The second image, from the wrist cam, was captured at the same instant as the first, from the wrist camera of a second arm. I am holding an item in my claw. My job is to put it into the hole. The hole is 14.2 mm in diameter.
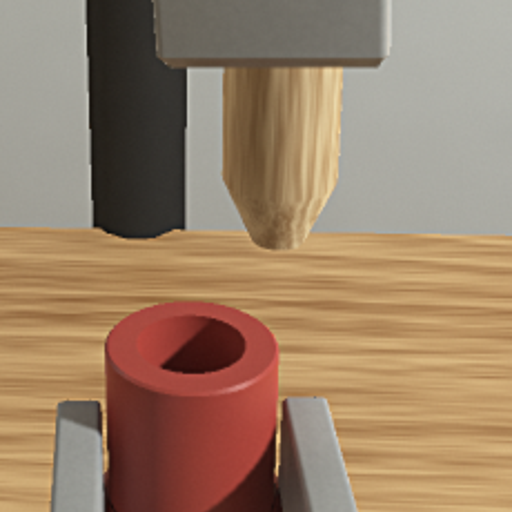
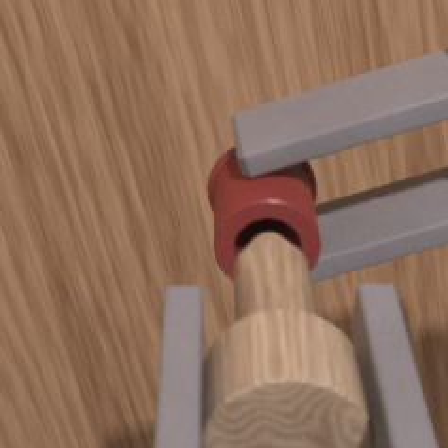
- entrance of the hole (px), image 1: (191, 343)
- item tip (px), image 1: (277, 238)
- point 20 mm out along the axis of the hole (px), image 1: (191, 203)
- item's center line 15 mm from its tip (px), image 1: (280, 125)
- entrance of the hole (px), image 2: (267, 247)
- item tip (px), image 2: (268, 246)
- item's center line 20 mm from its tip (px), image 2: (275, 311)
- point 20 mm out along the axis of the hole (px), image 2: (273, 306)
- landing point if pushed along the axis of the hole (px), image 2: (264, 203)
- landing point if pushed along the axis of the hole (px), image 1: (274, 351)
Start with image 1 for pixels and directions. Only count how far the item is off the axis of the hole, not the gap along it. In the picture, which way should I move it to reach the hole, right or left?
left
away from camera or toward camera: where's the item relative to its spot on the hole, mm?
toward camera, 1.0 mm
